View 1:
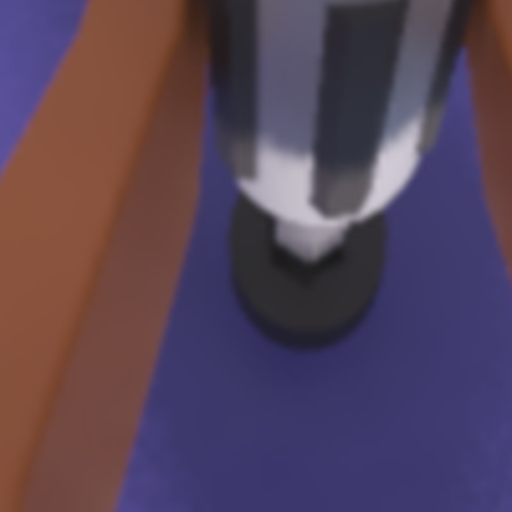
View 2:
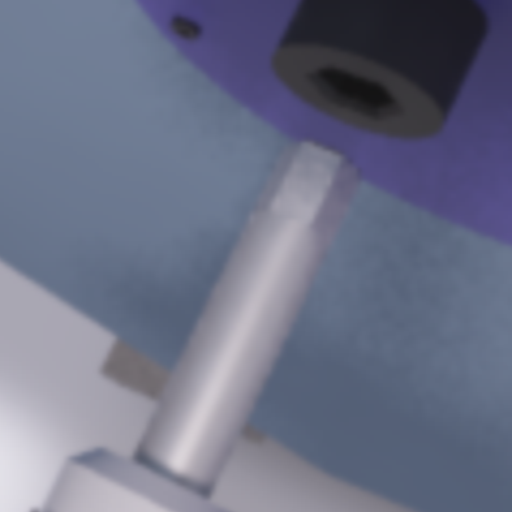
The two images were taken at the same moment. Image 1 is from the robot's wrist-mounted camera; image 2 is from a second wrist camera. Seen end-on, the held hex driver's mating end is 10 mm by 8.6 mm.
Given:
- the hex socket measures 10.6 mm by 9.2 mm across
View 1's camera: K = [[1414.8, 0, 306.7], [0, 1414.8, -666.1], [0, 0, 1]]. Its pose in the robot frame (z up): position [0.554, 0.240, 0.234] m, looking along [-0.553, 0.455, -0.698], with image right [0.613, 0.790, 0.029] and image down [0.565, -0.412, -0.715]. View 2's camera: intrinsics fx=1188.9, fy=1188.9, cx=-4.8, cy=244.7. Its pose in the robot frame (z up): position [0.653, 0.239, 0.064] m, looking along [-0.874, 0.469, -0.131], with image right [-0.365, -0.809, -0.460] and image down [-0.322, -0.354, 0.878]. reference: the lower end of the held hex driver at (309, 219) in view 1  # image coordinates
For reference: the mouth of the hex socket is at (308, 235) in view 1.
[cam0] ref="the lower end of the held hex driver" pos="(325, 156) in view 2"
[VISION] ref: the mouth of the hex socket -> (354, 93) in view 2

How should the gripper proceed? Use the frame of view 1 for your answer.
It's lined up and straight, so push it straight in.
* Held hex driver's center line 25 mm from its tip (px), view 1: (315, 162)
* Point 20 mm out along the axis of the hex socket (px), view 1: (312, 193)
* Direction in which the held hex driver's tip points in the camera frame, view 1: [-0.03, 0.72, 0.70]
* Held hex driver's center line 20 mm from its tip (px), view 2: (254, 303)
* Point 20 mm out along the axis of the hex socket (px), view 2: (284, 238)
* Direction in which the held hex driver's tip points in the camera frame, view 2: [0.46, -0.88, 0.13]
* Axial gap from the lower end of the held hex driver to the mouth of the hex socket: 8.8 mm
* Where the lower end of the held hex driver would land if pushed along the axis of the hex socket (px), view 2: (356, 93)
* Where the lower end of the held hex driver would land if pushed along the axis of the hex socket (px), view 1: (307, 237)
